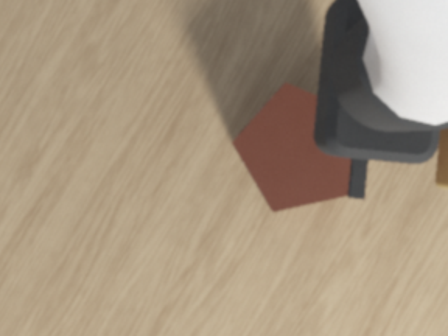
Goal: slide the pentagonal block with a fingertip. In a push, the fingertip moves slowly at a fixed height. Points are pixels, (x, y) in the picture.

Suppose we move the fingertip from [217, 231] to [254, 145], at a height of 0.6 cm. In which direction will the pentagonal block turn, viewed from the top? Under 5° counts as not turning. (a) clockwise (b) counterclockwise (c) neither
a

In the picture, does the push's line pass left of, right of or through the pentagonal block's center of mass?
Left of it
